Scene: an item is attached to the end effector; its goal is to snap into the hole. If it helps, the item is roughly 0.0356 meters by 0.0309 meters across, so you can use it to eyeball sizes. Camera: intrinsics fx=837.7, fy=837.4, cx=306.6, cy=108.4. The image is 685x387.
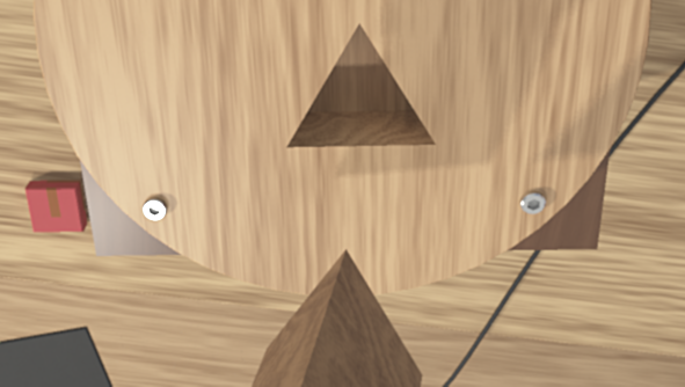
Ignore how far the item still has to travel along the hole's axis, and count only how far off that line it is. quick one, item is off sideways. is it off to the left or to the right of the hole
to the left

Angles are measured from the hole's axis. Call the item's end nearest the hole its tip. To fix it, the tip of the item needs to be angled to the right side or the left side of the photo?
It needs to be angled to the left side.

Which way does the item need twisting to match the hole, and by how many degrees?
Counterclockwise, 2°

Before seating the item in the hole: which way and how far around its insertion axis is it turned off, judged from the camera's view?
clockwise 2°

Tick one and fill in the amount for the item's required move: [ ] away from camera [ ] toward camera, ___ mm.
Toward camera, 33.9 mm

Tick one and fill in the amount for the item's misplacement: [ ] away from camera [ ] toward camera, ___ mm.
Away from camera, 33.9 mm
